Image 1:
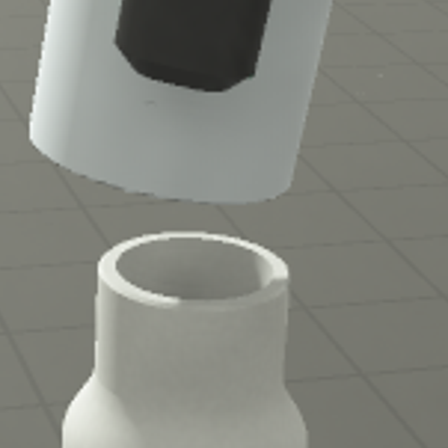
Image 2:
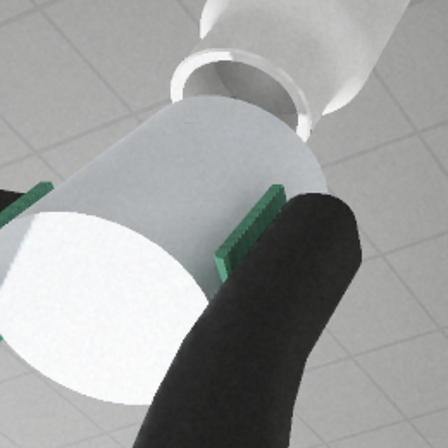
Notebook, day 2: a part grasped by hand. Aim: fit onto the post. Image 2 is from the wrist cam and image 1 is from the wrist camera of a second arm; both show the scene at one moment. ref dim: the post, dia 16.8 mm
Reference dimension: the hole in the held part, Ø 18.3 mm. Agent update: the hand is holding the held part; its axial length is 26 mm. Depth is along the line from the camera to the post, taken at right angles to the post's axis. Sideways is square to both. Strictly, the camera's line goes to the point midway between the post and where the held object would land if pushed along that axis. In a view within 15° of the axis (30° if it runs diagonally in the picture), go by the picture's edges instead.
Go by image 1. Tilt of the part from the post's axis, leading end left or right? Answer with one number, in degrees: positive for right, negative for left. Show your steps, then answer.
Leading end at [160, 158]
10 mm back along its center line: [183, 41]
If it were straight, that would be at [165, 40]
The difference has a component of 17.4 px right
At about 12.36 px/mm, that's 17.4 / 12.36 = 1.4 mm
Its rear end leans asin(1.4 / 10) = 8° that way, so its leading end points left
So: -8
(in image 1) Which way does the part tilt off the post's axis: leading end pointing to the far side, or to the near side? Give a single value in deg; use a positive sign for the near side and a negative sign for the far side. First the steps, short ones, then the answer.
If it were straight, the part would be seen about 70° from end-on
It's seen about 73° from end-on
Its rear end leans 73 - 70 = 3° to the far side, so its leading end points to the near side
So: 3
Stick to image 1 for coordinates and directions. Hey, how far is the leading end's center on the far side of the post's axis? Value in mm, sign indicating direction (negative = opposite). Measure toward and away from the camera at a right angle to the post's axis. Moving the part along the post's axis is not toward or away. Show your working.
Image 1: leading end at [160, 158], post at [194, 267]
Image 2: leading end at [235, 181], post at [240, 109]
Let g be the gap along the axis, d the offset away from image 1's camera, and s the offset to the right in image 1
s ≈ -3.5 mm
In image 1 it looks 8.9 mm out along the axis: 0.92 g + 0.39 d = 8.9
In image 2 it looks 4.1 mm across the axis (right is positive): -0.7 d - 0.72 s = 4.1
Solving: g = 10.6 mm, d = -2.3 mm
So: -2.3
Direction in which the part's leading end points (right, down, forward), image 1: [-0.19, 0.89, 0.41]
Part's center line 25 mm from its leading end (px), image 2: [107, 305]
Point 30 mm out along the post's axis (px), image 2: [125, 268]
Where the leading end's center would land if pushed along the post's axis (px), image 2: [268, 131]
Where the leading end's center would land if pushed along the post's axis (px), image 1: [154, 275]
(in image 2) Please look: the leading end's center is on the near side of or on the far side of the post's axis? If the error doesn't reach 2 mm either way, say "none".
none
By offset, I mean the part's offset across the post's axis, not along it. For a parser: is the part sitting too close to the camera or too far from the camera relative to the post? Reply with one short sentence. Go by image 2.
It is too far from the camera.
